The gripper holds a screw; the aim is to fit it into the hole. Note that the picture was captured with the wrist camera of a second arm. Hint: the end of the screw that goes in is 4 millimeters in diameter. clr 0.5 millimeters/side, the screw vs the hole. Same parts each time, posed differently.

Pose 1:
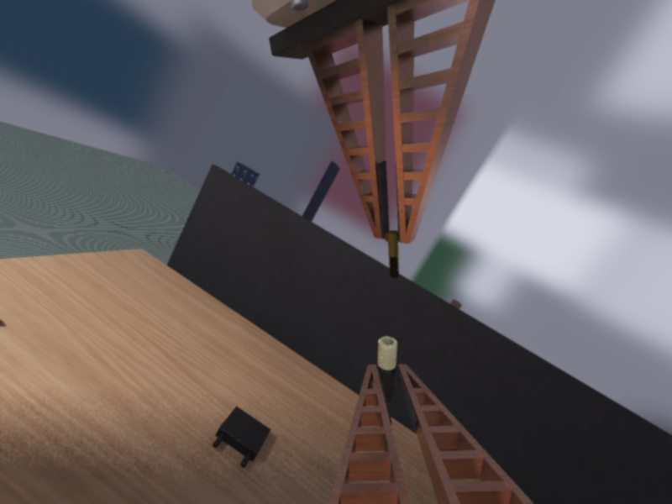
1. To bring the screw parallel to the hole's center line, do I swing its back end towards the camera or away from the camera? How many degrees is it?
Towards, 3 deg
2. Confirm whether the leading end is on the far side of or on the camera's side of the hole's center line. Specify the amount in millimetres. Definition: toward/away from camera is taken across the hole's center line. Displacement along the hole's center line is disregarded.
Far side, 0.7 mm
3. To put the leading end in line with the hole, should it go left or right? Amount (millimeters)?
Left, 1.1 mm
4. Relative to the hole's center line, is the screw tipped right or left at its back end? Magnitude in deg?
Left, 4 deg
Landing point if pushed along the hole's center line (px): (390, 340)
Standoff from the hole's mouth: 29.7 mm

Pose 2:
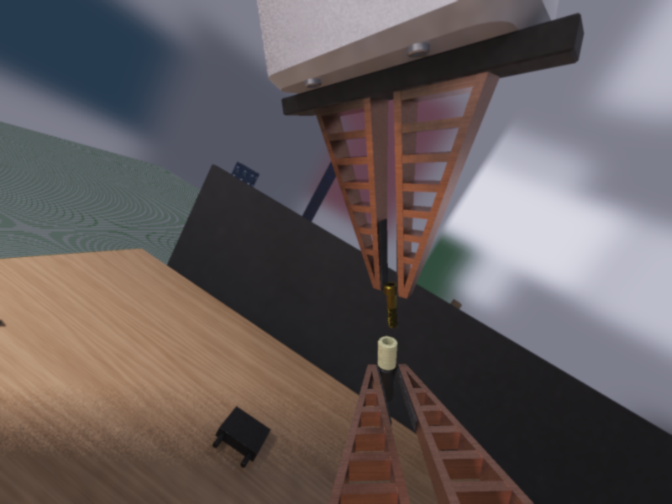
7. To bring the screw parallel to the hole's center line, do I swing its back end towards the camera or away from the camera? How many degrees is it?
0 deg
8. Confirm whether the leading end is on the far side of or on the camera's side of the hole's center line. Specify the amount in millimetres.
Camera's side, 1.1 mm
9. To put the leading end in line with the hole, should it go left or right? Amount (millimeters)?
Left, 1.8 mm
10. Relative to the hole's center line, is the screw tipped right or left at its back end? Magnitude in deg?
Left, 5 deg
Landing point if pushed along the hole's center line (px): (391, 343)
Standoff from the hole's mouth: 8.6 mm

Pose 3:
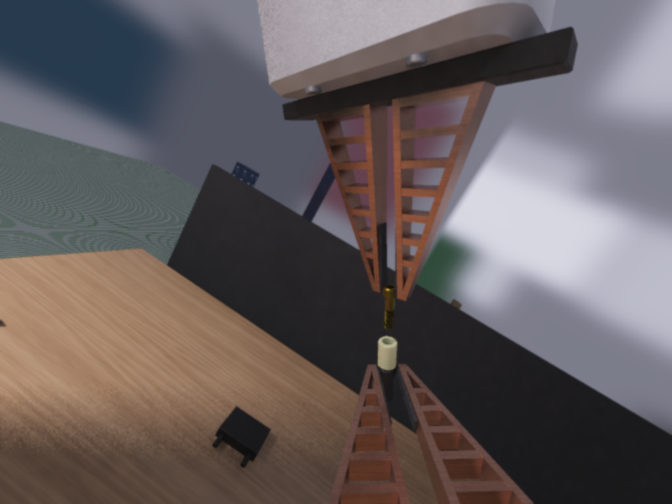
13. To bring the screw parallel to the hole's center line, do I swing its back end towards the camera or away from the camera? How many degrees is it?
0 deg
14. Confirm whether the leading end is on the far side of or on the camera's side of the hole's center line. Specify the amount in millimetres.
0.0 mm
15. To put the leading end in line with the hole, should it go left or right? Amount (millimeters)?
0.0 mm
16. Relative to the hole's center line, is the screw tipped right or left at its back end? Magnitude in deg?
0 deg
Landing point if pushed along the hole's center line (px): (387, 341)
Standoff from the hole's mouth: 7.0 mm

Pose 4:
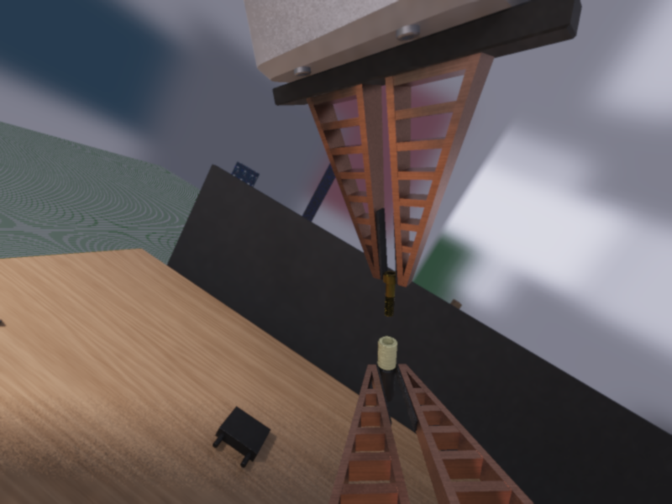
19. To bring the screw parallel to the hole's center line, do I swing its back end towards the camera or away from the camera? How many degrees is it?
0 deg
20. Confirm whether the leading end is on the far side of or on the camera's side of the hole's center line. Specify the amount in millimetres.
Far side, 0.4 mm
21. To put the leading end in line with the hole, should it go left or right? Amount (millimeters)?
Right, 0.1 mm
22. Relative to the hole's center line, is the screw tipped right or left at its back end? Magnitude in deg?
0 deg
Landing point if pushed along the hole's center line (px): (387, 340)
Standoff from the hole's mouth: 12.8 mm

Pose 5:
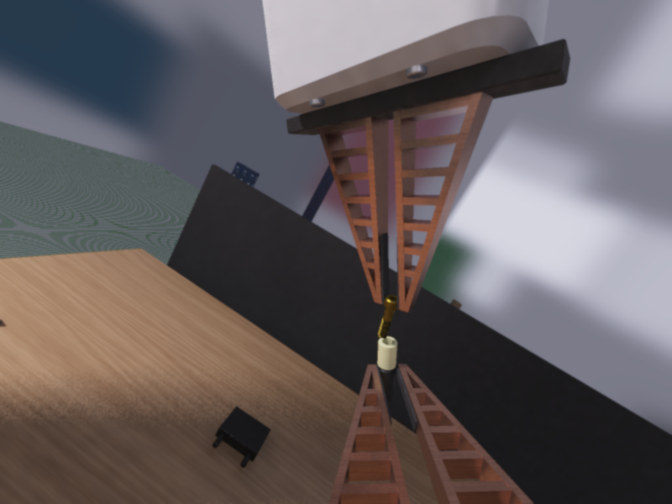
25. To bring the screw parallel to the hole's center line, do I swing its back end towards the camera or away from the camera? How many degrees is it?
Away, 4 deg
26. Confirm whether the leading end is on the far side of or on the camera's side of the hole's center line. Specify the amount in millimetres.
Camera's side, 1.9 mm
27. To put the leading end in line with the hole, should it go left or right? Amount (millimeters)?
Right, 2.4 mm
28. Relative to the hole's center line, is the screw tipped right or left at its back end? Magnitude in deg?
Right, 11 deg
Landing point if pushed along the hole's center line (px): (382, 343)
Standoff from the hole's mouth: 3.7 mm

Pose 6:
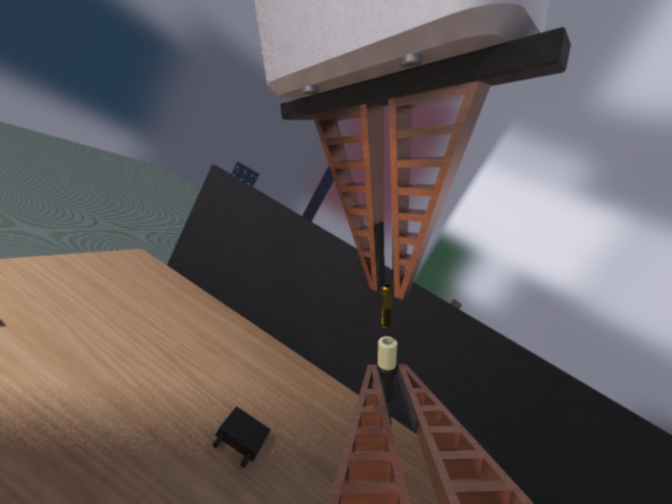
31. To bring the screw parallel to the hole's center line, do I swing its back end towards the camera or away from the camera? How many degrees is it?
0 deg
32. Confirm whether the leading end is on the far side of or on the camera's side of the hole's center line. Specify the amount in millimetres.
Far side, 0.5 mm
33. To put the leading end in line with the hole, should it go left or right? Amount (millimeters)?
Right, 1.1 mm
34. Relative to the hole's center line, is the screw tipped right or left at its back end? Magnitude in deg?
0 deg
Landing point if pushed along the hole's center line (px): (385, 340)
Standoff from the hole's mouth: 7.3 mm

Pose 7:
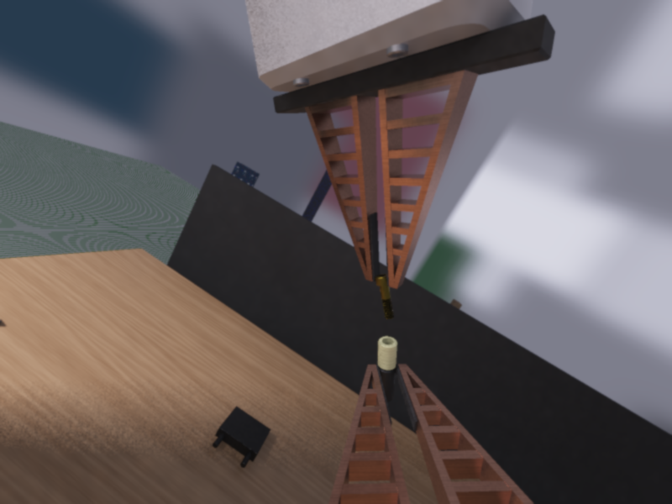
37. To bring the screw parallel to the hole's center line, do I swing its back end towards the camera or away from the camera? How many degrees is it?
Towards, 6 deg
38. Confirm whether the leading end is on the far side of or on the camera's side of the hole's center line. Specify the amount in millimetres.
Far side, 1.3 mm
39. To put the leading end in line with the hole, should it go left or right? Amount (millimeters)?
Left, 0.2 mm
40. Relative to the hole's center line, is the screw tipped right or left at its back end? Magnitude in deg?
Left, 12 deg
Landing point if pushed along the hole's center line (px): (388, 339)
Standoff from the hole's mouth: 10.9 mm

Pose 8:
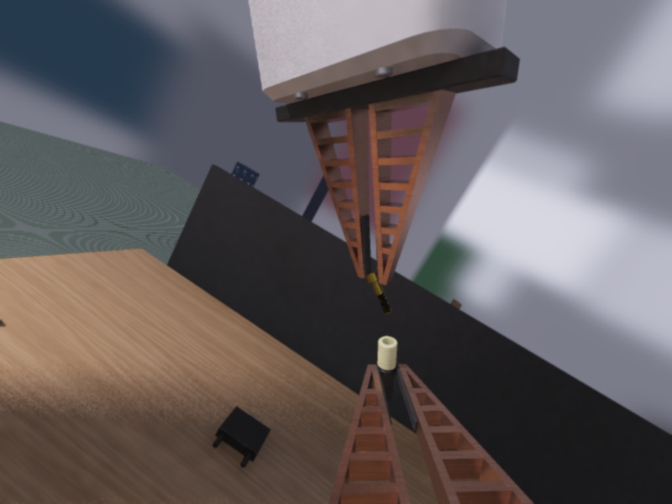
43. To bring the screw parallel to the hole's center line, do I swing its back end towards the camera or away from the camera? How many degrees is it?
Towards, 21 deg
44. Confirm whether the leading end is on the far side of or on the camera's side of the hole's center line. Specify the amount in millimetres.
Far side, 5.4 mm
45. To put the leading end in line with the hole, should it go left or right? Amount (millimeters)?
Right, 0.5 mm
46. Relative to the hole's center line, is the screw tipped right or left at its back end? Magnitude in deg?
Left, 26 deg
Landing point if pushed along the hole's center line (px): (387, 334)
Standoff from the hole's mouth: 10.9 mm
